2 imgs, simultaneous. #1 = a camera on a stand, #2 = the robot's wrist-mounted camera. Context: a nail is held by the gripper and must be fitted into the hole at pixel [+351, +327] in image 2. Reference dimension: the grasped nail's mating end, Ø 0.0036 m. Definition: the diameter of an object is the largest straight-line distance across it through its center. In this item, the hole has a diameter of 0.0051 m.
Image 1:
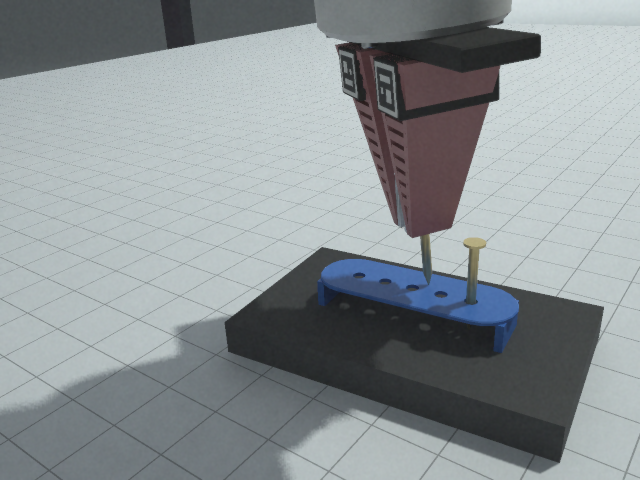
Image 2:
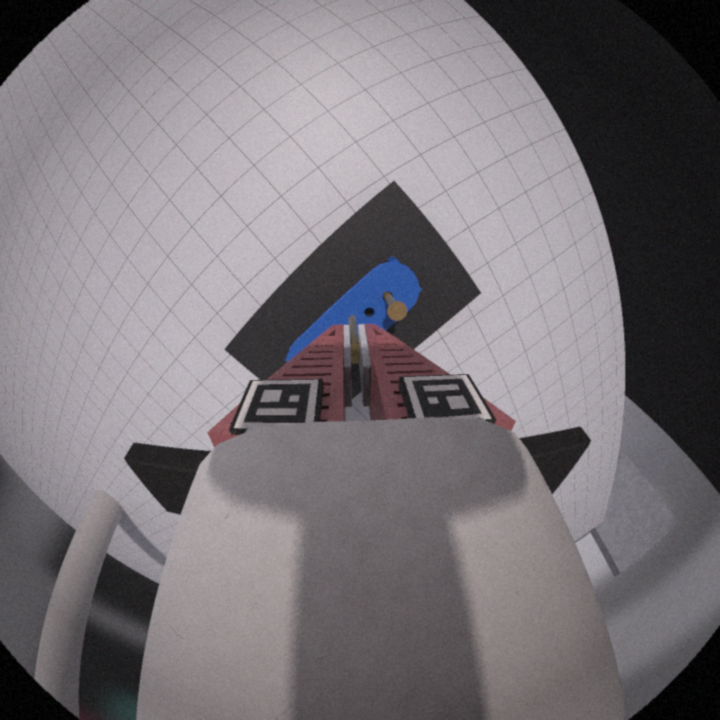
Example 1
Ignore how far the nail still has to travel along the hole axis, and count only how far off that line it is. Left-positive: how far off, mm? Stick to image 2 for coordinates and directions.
-0.9 mm

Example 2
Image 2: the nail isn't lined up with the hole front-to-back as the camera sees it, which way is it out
forward, toward the camera

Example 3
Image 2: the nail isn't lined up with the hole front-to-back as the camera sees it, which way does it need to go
back, away from the camera

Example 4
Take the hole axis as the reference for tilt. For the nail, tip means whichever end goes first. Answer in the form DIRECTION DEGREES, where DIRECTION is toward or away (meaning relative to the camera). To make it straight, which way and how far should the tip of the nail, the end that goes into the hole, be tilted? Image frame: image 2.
away 6
